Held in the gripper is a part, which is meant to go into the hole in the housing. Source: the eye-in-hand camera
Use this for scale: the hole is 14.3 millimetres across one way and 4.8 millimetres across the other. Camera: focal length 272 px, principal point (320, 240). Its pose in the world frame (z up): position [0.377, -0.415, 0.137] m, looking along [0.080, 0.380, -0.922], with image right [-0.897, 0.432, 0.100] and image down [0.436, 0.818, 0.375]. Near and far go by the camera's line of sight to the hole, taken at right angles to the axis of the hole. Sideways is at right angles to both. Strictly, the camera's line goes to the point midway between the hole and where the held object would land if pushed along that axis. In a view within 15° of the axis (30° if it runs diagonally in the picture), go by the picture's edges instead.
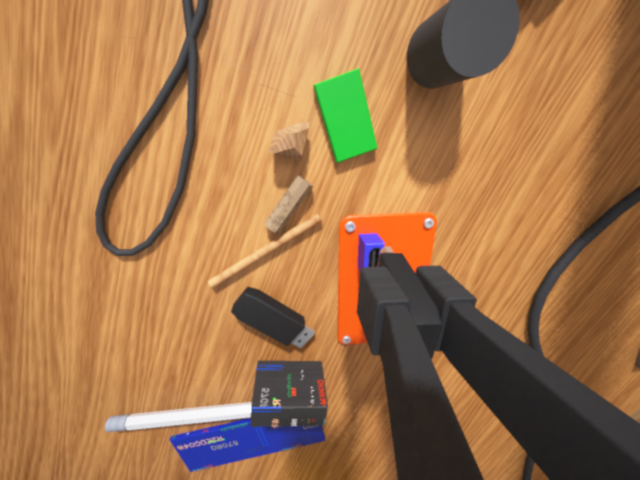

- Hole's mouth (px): (373, 261)
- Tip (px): (383, 259)
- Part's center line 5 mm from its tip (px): (386, 265)
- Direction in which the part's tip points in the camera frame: [-0.04, -0.45, 0.89]
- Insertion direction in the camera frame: [-0.10, -0.37, 0.92]
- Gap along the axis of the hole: 11 mm
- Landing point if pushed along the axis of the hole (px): (376, 249)
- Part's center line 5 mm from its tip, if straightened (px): (386, 264)
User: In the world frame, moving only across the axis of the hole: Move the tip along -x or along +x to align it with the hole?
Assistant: +x
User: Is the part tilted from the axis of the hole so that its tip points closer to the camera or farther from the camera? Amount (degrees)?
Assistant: Closer, 2°
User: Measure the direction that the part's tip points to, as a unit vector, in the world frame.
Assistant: [-0.08, -0.05, -1.00]
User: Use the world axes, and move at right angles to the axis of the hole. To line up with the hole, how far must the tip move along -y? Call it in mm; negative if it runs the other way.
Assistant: -5
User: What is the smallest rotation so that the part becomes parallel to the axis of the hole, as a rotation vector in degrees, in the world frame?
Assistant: [3, -5, 0]
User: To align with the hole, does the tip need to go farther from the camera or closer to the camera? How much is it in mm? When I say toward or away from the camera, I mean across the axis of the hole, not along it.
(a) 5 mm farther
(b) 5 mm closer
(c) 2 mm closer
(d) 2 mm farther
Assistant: a
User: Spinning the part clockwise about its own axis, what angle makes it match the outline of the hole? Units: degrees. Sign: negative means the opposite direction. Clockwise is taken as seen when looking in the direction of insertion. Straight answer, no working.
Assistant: -2
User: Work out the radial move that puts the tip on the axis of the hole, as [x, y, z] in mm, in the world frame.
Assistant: [3.4, 5.5, 0.0]
